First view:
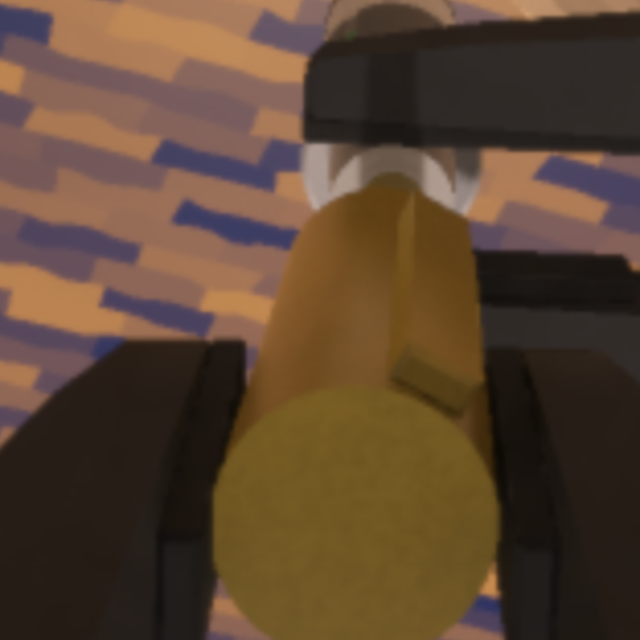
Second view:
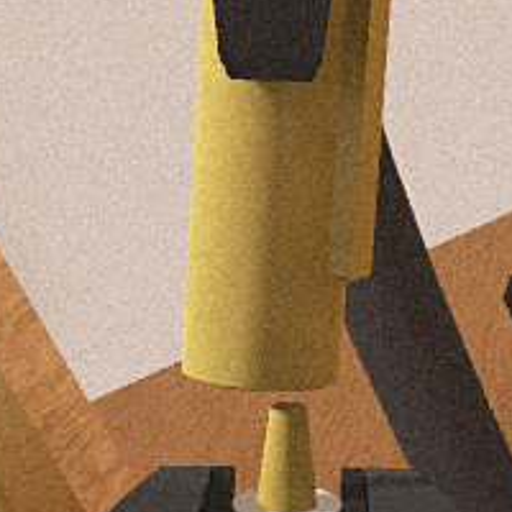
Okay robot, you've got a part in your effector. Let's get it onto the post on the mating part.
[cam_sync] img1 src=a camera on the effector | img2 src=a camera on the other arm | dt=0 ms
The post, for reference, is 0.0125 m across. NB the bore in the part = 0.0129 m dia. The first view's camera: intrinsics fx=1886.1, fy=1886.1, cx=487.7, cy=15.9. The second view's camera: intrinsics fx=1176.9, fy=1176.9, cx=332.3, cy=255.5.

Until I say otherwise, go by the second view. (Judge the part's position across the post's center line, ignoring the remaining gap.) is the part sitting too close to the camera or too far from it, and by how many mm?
too far from the camera, 0.9 mm
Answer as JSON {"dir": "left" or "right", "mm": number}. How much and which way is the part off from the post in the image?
{"dir": "left", "mm": 2.9}
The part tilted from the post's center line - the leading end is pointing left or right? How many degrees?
3 degrees left
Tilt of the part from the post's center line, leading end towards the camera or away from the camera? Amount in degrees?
1 degree towards
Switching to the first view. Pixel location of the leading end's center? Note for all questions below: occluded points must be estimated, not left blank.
(380, 280)
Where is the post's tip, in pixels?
(392, 236)
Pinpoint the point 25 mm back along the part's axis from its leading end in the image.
(371, 368)
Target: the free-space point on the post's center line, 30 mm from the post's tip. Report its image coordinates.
(392, 355)
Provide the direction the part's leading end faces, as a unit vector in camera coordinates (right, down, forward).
[-0.03, -0.11, 0.99]
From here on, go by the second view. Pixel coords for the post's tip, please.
(288, 406)
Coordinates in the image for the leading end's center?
(260, 374)
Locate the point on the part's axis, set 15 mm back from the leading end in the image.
(269, 227)
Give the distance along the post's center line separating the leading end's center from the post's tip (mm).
3.1
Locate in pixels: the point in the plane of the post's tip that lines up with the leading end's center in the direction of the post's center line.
(260, 403)
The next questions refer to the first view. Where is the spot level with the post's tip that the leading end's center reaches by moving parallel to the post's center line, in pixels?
(381, 269)
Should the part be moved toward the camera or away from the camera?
toward the camera
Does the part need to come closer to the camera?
Yes.
